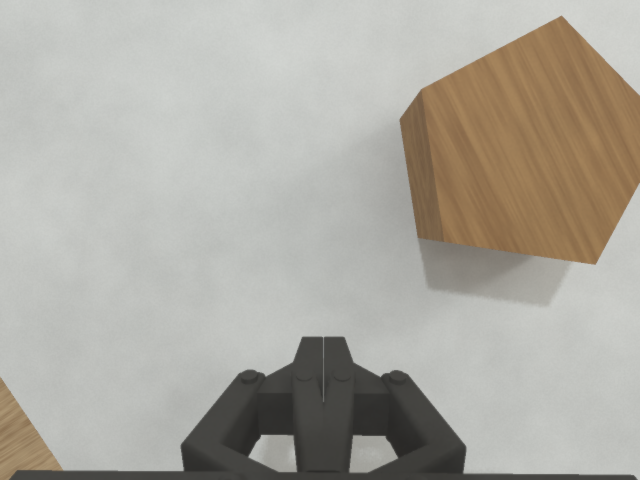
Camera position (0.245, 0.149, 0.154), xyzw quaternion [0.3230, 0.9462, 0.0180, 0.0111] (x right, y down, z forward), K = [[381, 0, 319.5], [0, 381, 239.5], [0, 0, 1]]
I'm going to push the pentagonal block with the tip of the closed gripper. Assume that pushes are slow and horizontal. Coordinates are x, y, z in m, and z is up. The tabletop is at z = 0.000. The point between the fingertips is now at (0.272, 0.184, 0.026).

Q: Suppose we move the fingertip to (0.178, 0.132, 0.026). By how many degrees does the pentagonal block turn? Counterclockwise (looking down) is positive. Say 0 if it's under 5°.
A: -24

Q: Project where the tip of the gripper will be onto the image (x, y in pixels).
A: (451, 59)

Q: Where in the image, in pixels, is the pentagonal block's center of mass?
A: (511, 158)

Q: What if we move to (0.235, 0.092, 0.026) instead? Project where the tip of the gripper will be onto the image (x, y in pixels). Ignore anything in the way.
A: (242, 68)
